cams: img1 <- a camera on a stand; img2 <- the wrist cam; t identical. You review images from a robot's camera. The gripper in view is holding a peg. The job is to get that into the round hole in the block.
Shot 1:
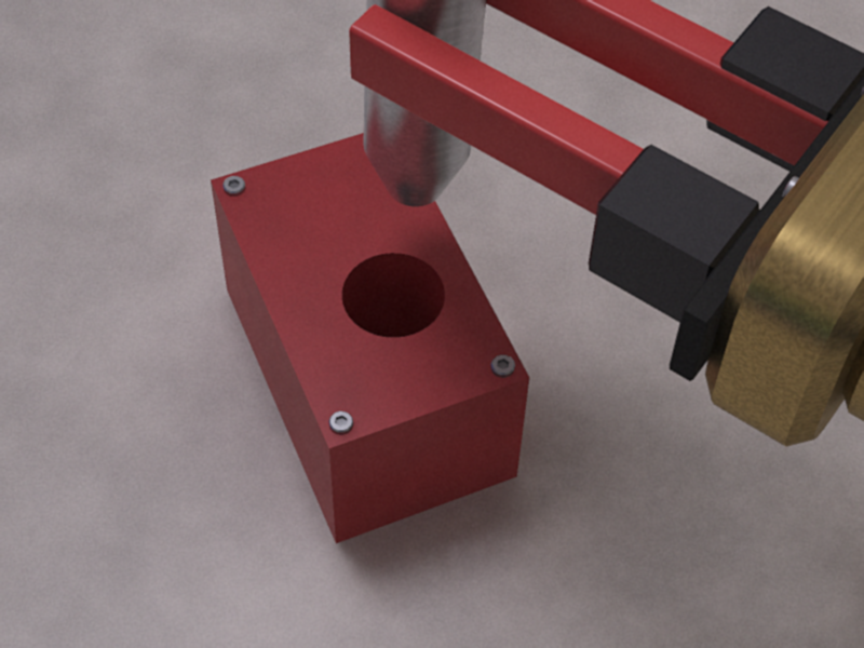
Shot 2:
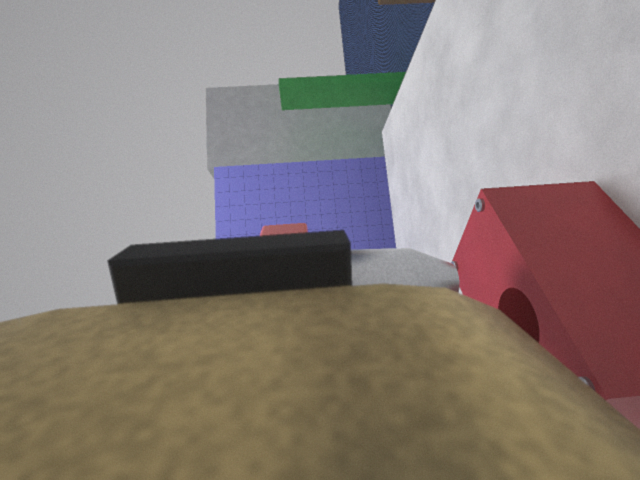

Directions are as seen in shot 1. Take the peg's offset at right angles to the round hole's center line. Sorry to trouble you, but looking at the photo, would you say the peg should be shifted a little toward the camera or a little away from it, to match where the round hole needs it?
toward
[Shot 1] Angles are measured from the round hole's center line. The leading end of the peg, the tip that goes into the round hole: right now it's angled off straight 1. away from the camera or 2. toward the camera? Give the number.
2
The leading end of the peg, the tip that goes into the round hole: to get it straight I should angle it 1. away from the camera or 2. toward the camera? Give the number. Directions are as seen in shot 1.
1
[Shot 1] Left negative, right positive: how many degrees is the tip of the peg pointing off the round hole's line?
-2°
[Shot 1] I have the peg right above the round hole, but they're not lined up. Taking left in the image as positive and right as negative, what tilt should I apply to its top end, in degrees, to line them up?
2°
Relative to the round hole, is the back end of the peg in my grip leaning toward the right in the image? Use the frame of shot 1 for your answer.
Yes
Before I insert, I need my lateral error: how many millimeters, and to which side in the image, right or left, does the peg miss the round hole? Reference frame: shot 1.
5.6 mm, right
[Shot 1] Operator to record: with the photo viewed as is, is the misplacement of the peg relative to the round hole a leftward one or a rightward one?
Rightward
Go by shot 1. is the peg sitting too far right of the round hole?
yes
